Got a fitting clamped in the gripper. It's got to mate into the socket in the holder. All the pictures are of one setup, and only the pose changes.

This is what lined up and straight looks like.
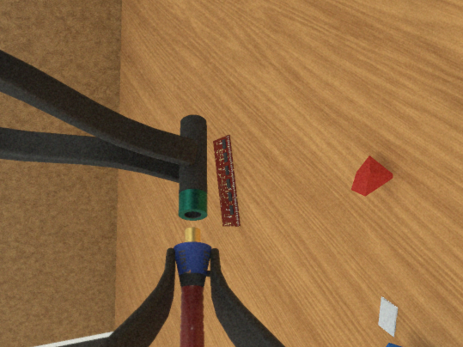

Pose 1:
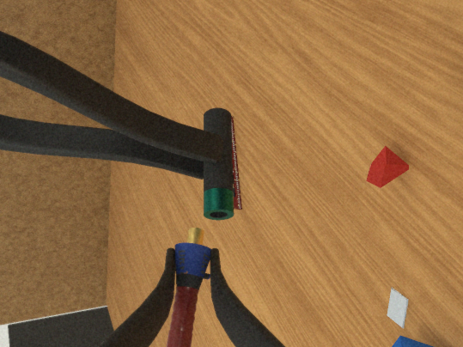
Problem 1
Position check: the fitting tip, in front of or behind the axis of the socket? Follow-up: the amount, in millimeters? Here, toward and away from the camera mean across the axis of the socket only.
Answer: 7 mm behind
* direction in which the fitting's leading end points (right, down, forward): [0.14, -0.90, 0.40]

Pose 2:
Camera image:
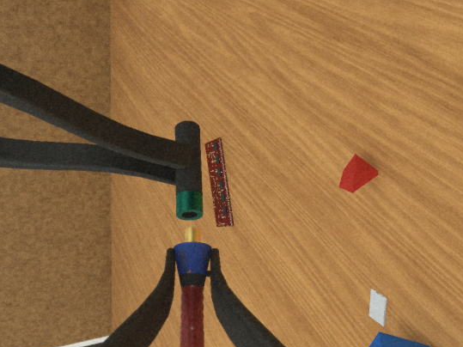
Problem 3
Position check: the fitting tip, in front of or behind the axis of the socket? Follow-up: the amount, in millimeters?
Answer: 12 mm in front
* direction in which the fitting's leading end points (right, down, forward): [0.00, -0.88, 0.47]

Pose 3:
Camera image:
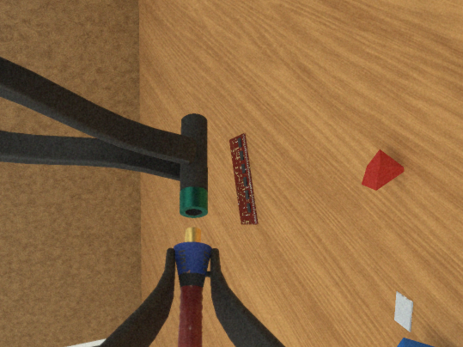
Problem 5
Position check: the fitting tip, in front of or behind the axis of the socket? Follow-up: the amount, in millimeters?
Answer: 2 mm in front
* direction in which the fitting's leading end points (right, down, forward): [0.02, -0.88, 0.47]
